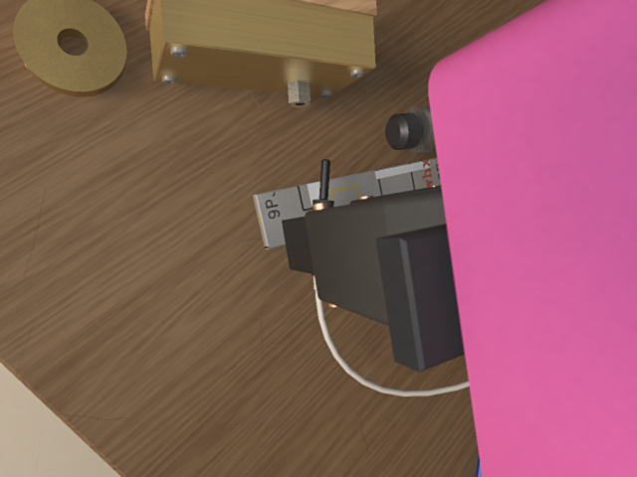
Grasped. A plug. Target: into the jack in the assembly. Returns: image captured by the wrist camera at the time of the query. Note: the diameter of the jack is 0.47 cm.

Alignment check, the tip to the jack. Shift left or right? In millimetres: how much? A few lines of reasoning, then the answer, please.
Tip at [326, 159], jack at [300, 104]
Gap along the axis ≈ 25.3 mm
Pushed straight in, it lands at [322, 101]
Its miss has a component of 22.3 px right
Scale that way ≈ 2.27 px/mm
Offset = 22.3 / 2.27 = 9.8 mm
So: left, 9.8 mm

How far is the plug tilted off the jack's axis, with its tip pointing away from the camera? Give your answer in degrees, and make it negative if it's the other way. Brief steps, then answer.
If it were straight, the plug would be seen about 82° from end-on
It's seen about 80° from end-on
Its rear end leans 82 - 80 = 2° towards the camera, so its tip points away from the camera
So: 2

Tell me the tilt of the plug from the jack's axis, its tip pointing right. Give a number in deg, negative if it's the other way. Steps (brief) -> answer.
Tip at [326, 159]
10 mm back along its center line: [324, 182]
If it were straight, that would be at [327, 182]
The difference has a component of 2.8 px left
At about 2.27 px/mm, that's 2.8 / 2.27 = 1.2 mm
Its rear end leans asin(1.2 / 10) = 7° that way, so its tip points right
So: 7

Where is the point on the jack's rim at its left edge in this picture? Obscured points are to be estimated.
[295, 104]

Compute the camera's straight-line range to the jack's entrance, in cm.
19.2 cm

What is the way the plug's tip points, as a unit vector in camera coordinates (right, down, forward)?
[0.06, -1.00, -0.01]

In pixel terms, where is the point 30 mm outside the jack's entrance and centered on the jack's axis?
[304, 172]

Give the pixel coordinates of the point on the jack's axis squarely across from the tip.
[303, 161]
